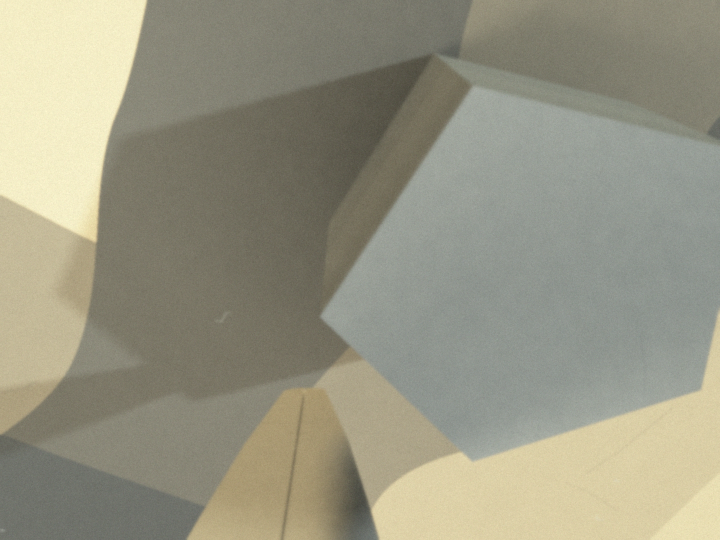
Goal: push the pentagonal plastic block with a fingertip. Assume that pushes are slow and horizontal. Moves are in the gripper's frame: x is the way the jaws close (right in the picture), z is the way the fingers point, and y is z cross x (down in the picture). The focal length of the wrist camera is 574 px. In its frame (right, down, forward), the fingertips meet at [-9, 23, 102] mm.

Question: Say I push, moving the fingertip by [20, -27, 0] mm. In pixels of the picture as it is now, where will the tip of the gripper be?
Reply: [422, 255]

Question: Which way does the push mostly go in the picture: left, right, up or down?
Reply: up

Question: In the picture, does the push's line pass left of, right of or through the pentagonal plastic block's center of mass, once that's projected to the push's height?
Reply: Left of it

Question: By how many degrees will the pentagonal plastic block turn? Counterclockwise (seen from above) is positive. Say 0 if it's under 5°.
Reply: -20
